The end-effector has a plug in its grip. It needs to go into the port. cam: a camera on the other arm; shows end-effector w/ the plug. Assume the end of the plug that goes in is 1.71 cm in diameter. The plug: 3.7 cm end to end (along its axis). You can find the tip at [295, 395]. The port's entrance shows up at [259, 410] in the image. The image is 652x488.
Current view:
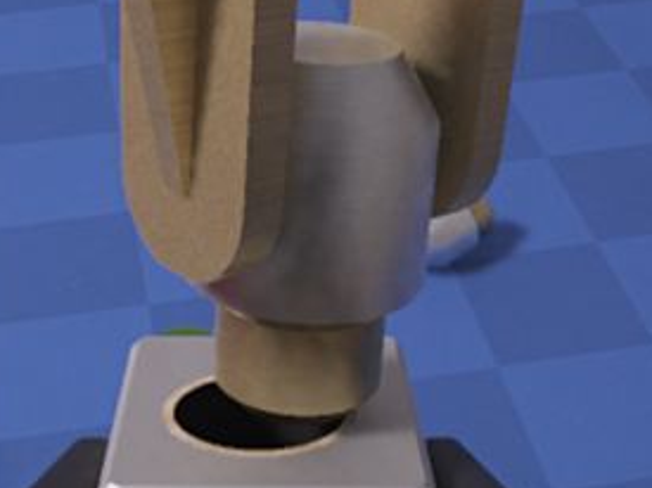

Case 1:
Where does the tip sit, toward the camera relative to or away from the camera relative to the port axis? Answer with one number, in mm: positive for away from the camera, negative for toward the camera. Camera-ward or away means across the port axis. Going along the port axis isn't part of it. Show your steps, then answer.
Tip at [295, 395], port at [259, 410]
Gap along the axis ≈ 0.9 mm
Pushed straight in, it lands at [295, 402]
Its miss has a component of 8.3 px away from the camera
Scale that way ≈ 4.3 px/mm
Offset = 8.3 / 4.3 = 1.9 mm
So: 1.9
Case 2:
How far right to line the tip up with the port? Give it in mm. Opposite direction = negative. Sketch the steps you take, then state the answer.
Tip at [295, 395], port at [259, 410]
Gap along the axis ≈ 0.9 mm
Pushed straight in, it lands at [295, 402]
Its miss has a component of 35.8 px right
Scale that way ≈ 9.79 px/mm
Offset = 35.8 / 9.79 = 3.7 mm
So: -3.7
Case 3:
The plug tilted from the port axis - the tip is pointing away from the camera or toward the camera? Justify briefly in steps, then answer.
If it were straight, the plug would be seen about 65° from end-on
It's seen about 61° from end-on
Its rear end leans 65 - 61 = 4° toward the camera, so its tip points away from the camera
So: away
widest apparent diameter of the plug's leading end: 116 px
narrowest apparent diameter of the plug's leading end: 57 px
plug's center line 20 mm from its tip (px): [307, 214]
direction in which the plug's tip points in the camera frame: [-0.05, 0.93, 0.37]
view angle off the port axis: 64°
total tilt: 5°
